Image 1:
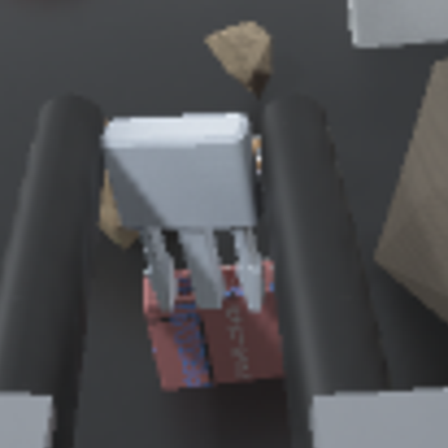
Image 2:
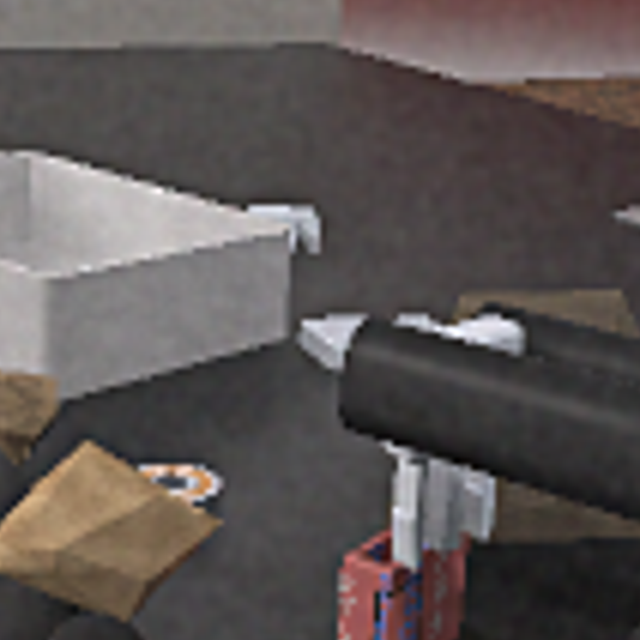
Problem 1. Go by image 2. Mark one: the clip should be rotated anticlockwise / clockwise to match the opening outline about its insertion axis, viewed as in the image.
anticlockwise
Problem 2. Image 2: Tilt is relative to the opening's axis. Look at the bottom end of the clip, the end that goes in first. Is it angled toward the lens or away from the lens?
away
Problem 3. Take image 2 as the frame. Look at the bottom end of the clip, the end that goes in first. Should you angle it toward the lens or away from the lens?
toward
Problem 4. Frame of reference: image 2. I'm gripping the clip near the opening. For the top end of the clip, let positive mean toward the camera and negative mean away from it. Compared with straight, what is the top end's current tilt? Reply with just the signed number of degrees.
2.3
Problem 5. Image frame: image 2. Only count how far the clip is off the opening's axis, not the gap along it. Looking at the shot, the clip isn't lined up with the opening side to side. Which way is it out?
Right
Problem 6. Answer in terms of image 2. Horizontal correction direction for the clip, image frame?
left
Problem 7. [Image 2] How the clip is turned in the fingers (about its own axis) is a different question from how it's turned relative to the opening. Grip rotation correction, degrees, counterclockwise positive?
+12.7°
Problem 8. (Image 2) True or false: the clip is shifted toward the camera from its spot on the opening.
True
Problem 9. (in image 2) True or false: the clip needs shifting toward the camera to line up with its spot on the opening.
False
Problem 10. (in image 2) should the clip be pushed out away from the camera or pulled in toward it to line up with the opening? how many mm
pushed out away from the camera, 3.1 mm
